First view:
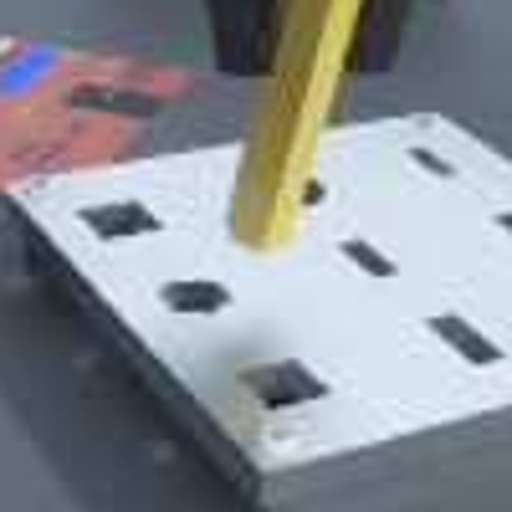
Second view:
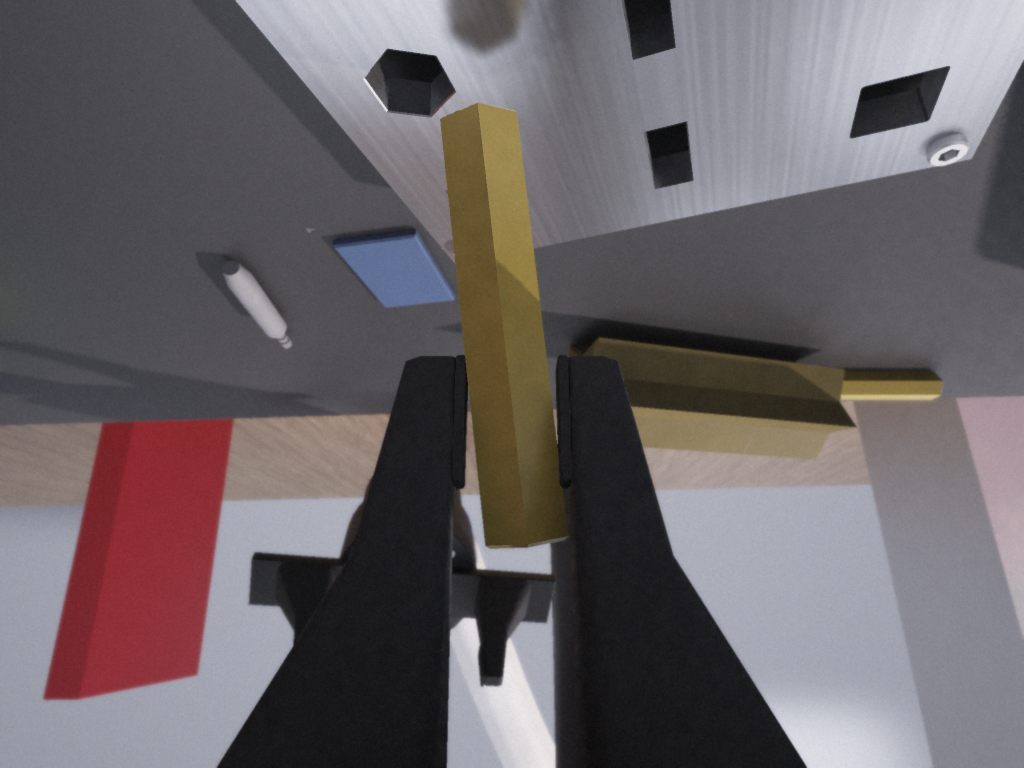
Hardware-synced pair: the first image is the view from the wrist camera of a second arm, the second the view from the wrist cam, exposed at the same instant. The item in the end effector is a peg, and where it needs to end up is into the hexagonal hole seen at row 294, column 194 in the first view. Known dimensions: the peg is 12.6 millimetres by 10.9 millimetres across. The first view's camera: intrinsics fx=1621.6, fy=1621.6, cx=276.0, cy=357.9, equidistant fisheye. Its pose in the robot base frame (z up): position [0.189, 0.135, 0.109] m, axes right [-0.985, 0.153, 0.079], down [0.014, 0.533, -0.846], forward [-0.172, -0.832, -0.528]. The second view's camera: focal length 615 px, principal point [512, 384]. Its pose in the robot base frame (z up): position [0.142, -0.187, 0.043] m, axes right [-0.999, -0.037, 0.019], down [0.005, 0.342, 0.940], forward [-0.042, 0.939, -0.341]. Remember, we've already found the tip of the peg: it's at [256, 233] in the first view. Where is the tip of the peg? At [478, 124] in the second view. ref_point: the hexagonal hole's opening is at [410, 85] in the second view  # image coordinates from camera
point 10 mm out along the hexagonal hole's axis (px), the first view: [197, 245]
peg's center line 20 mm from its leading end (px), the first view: [280, 143]
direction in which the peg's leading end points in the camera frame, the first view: [-0.21, 0.70, 0.68]
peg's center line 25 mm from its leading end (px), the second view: [497, 290]
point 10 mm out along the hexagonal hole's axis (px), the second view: [407, 136]
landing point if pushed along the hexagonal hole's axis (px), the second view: [478, 68]
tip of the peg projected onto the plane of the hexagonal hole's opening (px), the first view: [251, 285]
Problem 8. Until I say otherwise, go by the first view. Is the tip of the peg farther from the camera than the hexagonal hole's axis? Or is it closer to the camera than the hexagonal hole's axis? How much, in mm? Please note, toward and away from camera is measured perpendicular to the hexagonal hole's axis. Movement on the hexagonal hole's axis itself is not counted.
5.0 mm farther
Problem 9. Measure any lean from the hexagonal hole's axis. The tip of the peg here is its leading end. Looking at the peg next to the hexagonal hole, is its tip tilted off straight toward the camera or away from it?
Its tip is tilted off away from the camera.
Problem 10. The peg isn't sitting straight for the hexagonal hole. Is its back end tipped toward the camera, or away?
Toward
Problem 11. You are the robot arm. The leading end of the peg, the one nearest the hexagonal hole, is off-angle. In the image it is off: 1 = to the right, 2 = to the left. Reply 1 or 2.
2
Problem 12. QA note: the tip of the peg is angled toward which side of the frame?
Left
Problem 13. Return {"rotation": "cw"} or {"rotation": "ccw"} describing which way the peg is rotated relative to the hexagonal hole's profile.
{"rotation": "cw"}
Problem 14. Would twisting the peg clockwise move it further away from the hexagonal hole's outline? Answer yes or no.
Yes
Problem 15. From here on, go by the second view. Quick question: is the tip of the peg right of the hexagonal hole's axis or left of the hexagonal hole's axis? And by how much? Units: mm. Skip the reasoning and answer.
10.4 mm right
